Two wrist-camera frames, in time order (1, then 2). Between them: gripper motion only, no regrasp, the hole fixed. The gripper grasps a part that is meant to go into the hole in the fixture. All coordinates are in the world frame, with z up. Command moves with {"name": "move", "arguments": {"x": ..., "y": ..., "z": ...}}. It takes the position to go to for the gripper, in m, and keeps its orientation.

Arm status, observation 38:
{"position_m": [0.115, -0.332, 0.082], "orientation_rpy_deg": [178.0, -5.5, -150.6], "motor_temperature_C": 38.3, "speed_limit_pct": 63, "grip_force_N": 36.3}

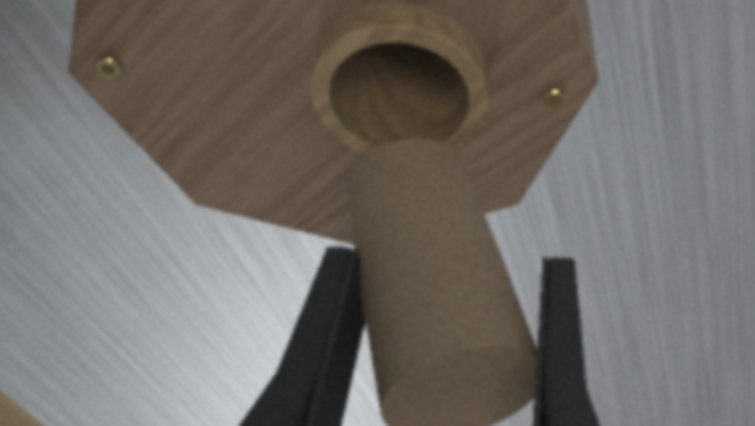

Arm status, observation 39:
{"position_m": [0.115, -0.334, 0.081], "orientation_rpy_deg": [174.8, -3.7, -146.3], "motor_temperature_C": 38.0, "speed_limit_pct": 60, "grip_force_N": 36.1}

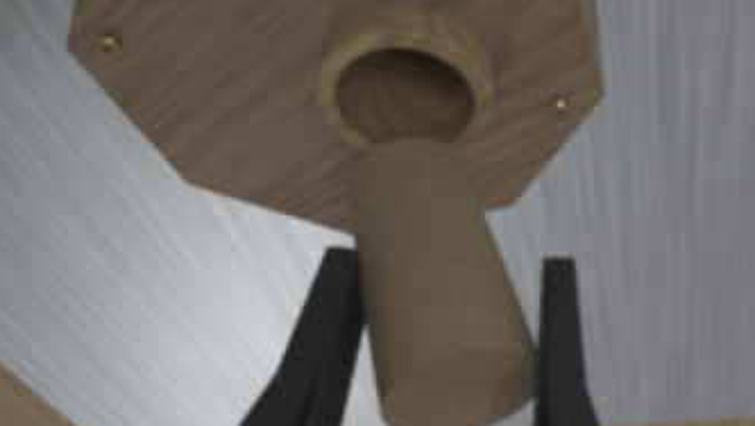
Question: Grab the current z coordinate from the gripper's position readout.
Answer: 0.081 m
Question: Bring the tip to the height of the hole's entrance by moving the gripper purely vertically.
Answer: {"name": "move", "arguments": {"x": 0.115, "y": -0.334, "z": 0.072}}
